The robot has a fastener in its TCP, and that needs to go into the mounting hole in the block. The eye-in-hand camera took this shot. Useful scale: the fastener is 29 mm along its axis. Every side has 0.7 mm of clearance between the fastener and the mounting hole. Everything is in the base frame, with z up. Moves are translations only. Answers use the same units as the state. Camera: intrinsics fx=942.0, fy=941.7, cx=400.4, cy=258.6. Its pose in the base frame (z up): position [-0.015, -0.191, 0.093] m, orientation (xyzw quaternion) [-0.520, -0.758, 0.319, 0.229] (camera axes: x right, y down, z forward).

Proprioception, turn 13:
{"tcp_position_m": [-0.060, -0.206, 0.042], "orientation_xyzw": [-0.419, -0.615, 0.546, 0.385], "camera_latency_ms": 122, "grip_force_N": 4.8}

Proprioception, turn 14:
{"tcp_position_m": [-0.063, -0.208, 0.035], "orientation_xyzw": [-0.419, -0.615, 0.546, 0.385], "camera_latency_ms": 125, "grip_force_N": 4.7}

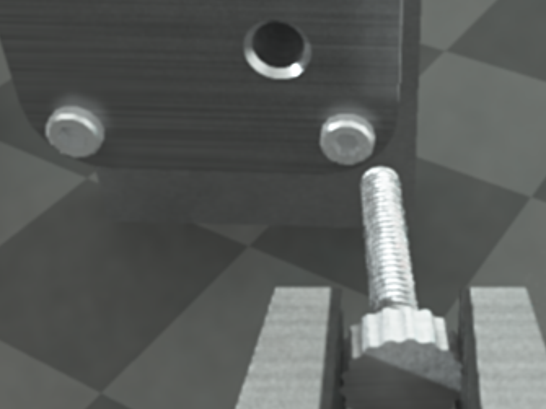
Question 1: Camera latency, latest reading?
125 ms
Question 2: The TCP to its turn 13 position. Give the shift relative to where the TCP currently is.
[0.003, 0.002, 0.007]
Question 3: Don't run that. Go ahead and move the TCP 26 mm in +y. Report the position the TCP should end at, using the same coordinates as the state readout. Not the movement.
[-0.063, -0.182, 0.035]
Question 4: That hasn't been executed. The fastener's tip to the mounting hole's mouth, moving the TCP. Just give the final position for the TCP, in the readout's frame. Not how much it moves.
[-0.069, -0.221, 0.044]
